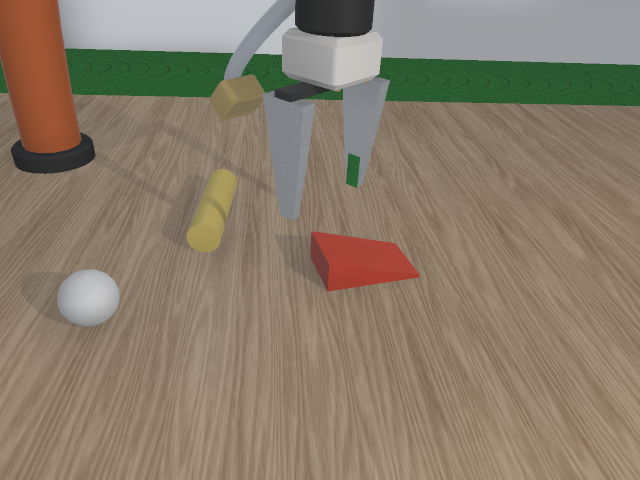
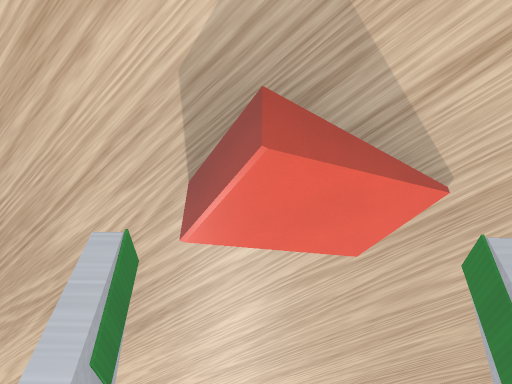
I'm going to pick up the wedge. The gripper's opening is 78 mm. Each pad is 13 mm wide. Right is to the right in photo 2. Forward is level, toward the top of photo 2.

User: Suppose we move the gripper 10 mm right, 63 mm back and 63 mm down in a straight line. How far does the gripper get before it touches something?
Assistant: About 43 mm
